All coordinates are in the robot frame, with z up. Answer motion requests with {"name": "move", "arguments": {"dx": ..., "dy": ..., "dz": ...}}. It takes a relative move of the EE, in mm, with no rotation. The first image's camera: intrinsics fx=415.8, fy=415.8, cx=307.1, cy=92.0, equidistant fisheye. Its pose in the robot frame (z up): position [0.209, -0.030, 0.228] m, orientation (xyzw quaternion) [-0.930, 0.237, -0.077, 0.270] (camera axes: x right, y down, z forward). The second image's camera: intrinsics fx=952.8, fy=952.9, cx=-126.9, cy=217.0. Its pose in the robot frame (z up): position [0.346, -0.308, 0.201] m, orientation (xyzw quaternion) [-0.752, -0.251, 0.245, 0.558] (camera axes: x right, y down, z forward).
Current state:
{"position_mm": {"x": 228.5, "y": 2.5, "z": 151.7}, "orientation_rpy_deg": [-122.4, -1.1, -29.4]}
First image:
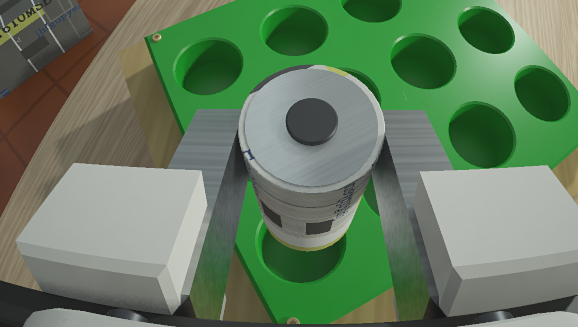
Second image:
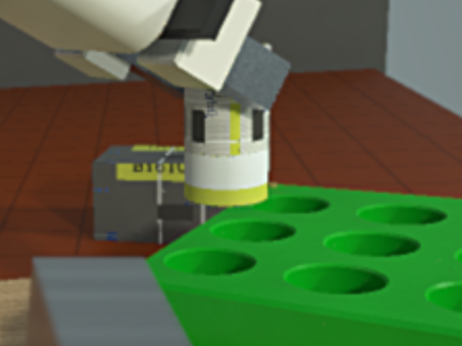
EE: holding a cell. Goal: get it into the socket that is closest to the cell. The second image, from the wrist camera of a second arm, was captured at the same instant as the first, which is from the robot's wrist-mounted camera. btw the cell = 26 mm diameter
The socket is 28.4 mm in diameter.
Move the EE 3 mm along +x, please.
{"name": "move", "arguments": {"dx": 3.0, "dy": 0.0, "dz": 0.0}}
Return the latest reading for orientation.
[-122.4, -1.1, -29.4]
